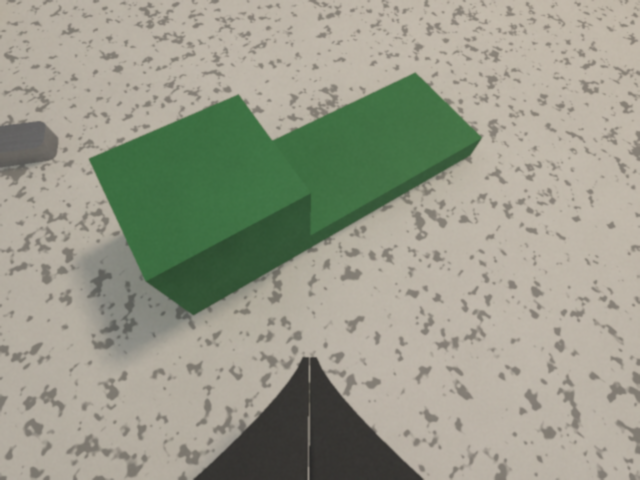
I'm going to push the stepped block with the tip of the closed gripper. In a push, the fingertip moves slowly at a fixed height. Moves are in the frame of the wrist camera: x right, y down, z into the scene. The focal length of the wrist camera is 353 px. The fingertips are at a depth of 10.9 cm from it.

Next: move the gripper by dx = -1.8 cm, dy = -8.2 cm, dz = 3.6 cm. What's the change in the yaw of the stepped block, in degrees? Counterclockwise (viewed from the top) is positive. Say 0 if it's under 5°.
0

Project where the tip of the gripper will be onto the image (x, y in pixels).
(267, 132)

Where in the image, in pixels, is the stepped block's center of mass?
(273, 187)

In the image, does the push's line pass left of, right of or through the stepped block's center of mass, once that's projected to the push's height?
Through it
